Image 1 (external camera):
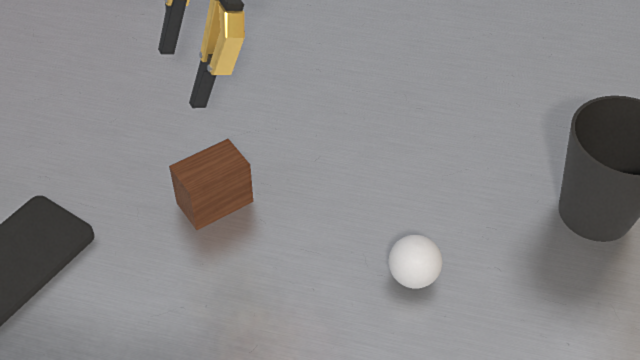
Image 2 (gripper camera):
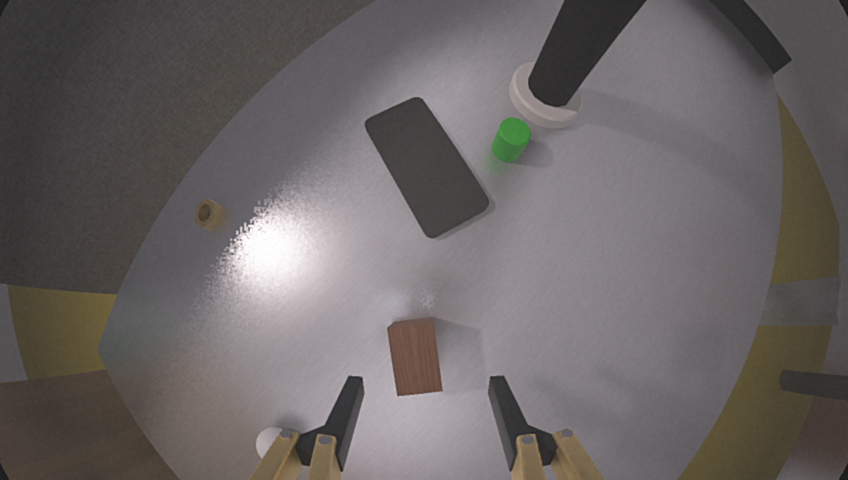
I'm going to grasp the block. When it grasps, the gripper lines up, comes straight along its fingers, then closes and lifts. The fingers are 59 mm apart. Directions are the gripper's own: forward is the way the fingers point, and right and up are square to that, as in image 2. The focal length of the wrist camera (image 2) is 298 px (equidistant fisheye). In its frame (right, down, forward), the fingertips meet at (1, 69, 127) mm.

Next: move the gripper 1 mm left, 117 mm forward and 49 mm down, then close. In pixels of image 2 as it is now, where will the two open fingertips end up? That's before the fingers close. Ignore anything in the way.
(391, 348) and (458, 348)

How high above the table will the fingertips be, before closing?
17 mm

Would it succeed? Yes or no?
Yes
